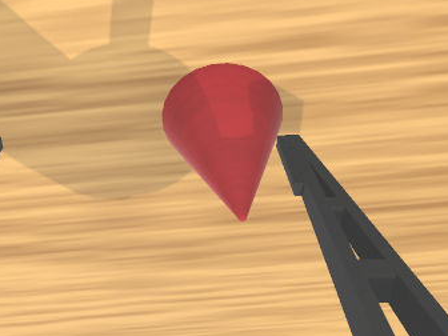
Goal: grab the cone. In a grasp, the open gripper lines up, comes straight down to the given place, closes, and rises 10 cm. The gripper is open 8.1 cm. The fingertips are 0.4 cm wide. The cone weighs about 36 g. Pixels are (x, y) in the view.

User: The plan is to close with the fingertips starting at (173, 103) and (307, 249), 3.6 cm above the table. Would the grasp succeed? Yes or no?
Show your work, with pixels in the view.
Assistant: Way in: clear.
The fingers overlap it by 2.1 cm from their tips.
Width at the pads: 1.9 cm
Once gripped, the pads press on it about 25° from head-on.
Weight: about 36 g
Center of mass: (226, 138), 0.1 cm horizontally from the middle of where it's gripped
The pads can hold that.
Answer: Yes
